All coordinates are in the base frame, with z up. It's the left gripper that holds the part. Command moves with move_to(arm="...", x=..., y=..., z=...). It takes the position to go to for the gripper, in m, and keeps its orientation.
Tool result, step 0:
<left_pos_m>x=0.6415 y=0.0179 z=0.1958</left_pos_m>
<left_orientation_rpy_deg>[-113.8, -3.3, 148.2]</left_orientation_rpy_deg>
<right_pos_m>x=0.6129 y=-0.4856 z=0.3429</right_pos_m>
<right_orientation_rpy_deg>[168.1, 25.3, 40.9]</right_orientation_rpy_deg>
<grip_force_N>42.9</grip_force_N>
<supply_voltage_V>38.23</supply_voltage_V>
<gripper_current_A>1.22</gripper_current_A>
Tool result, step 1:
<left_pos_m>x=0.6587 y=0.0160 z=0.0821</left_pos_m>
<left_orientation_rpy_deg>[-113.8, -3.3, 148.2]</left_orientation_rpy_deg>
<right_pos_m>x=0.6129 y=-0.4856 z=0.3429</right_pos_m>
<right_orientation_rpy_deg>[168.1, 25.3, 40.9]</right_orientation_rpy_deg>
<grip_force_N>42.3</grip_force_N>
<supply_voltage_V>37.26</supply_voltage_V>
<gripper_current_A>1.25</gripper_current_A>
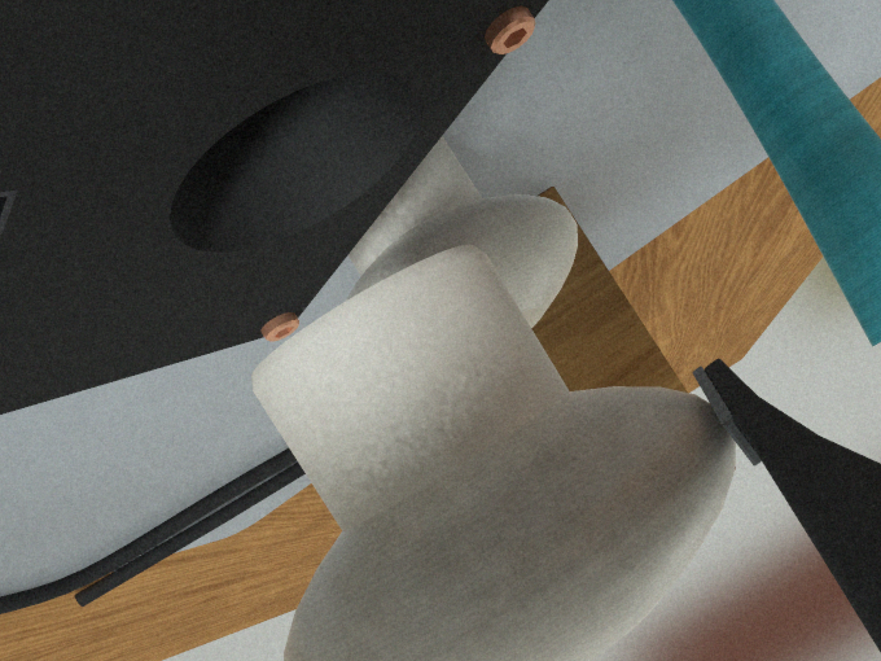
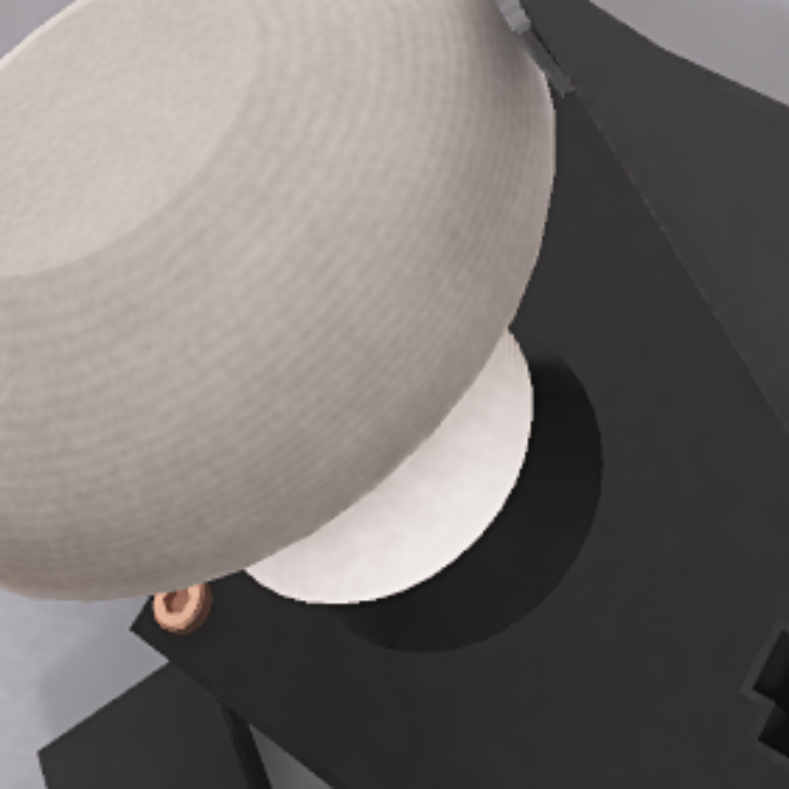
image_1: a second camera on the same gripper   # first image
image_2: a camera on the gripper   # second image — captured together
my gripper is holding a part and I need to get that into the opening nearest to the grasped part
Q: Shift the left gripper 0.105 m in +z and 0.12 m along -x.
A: move_to(arm="left", x=0.5387, y=0.0160, z=0.1871)
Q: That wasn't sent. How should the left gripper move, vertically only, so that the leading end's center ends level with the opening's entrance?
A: move_to(arm="left", x=0.6587, y=0.0160, z=0.0612)
